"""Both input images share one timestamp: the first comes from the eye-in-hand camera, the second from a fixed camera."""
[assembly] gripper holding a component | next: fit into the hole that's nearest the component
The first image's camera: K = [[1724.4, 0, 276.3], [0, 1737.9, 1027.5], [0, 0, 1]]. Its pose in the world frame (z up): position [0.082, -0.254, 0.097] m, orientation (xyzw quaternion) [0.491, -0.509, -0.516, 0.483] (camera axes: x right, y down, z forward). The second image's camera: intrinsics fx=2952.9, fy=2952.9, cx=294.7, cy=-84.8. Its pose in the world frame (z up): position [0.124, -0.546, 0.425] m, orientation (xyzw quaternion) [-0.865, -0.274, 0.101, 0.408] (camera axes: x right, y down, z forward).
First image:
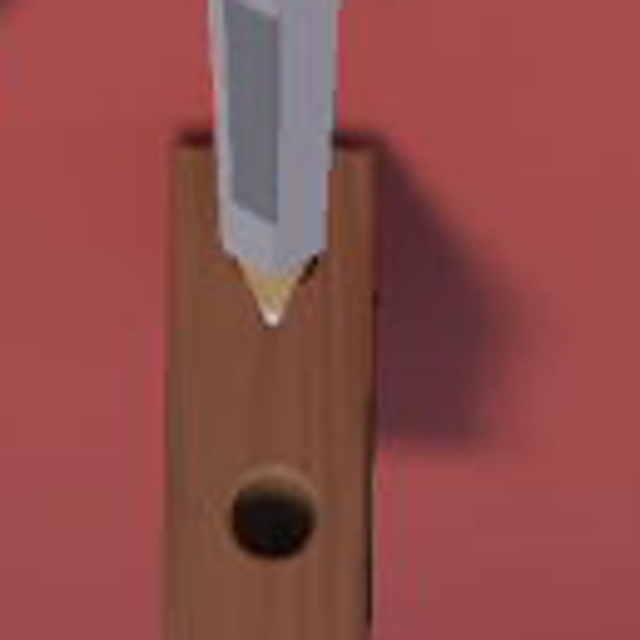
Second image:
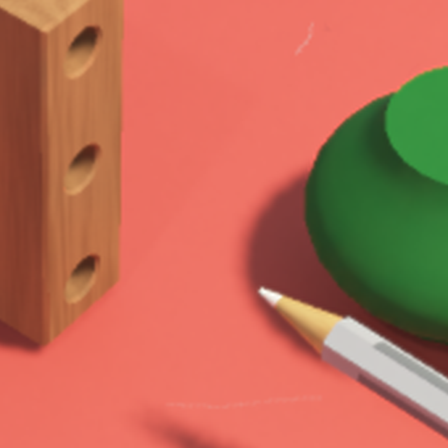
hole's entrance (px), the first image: (273, 514)
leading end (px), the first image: (272, 319)
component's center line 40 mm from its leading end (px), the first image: (273, 23)
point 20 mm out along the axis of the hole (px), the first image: (272, 452)
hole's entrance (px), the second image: (82, 169)
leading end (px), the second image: (260, 290)
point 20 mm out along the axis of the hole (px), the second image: (169, 220)
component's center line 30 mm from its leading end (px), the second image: (398, 378)
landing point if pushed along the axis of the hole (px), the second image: (82, 185)
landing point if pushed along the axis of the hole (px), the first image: (273, 475)
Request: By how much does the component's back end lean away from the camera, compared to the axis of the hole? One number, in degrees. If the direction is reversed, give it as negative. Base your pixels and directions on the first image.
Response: 2
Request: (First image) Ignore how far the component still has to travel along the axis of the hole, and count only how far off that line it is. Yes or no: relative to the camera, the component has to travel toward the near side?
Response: Yes
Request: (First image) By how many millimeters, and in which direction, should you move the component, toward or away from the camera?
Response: 4.2 mm toward the camera
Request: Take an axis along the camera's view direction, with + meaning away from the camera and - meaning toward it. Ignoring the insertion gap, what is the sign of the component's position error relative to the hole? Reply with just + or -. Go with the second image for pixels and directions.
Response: +
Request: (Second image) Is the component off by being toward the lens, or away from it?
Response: Away from the lens, 3.4 mm.
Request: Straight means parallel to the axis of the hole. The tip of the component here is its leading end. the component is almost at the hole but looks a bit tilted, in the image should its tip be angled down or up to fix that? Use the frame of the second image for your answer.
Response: its tip should be angled down.
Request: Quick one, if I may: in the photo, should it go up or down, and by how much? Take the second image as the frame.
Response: Up, 2.5 mm
